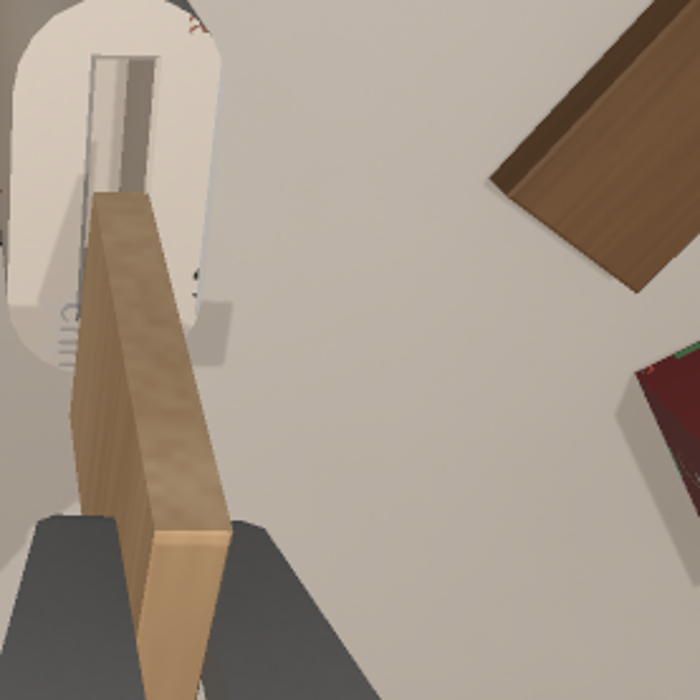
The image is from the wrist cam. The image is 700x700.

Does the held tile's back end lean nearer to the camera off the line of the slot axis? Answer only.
No
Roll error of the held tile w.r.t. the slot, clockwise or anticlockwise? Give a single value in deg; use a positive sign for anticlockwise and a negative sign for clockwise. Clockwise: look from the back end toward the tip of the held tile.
-1.3
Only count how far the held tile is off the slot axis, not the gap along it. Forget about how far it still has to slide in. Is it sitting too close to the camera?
No
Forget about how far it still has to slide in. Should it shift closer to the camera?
Yes
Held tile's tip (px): (106, 310)
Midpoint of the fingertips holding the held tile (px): (146, 535)
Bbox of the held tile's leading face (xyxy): [69, 190, 148, 415]
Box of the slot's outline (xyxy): [81, 60, 156, 318]
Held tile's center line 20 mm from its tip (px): (129, 440)
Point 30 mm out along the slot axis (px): (161, 337)
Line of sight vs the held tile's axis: 34.9°
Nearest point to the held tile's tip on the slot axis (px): (124, 219)
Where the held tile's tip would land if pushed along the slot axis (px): (100, 284)
